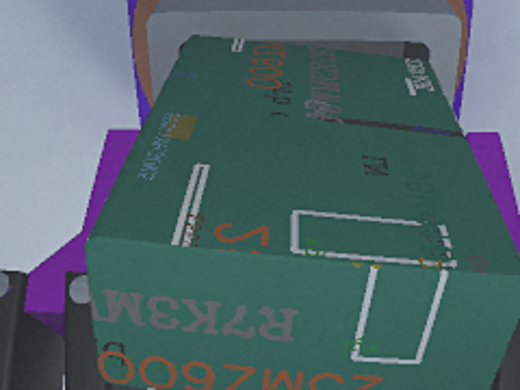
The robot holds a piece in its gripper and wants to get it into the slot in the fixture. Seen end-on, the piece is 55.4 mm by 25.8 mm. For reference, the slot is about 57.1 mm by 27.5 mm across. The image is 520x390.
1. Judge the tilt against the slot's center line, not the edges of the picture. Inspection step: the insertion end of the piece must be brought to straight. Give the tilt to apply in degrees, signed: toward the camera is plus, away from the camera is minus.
2°

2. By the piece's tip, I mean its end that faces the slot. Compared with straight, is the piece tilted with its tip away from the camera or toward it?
It's tilted with its tip away from the camera.

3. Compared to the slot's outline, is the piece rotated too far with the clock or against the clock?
with

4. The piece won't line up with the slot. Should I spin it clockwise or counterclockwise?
Spin it 6° counterclockwise.

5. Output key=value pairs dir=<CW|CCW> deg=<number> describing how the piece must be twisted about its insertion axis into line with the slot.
dir=CCW deg=6

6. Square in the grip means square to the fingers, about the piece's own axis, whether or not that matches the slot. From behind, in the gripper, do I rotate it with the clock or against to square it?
against
